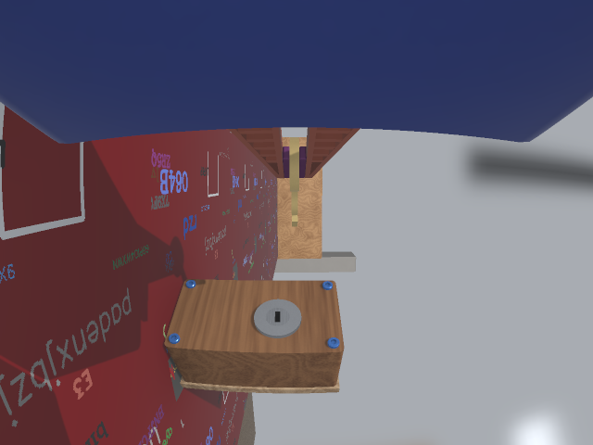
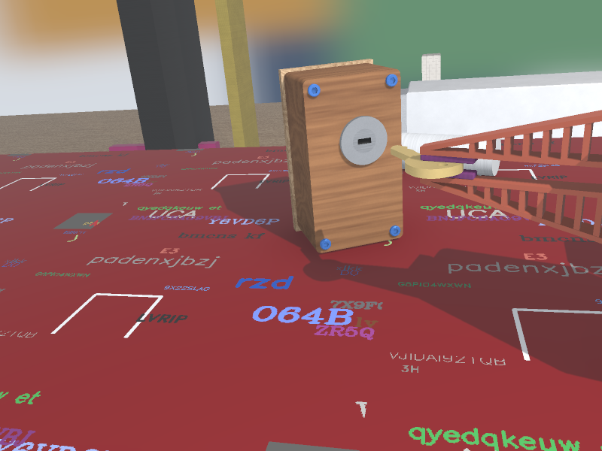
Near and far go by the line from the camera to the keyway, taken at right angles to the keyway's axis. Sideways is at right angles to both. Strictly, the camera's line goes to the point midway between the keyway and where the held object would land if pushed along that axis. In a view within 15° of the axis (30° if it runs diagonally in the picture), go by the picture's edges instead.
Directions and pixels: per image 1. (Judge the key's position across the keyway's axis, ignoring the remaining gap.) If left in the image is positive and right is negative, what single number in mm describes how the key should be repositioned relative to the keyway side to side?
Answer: +10.1 mm
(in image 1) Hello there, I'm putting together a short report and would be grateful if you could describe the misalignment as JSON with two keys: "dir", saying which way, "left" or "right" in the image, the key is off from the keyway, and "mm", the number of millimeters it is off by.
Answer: {"dir": "right", "mm": 10.1}
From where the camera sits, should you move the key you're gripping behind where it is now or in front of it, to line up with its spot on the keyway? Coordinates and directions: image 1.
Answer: In front
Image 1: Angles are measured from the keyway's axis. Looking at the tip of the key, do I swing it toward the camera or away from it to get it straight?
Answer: Toward
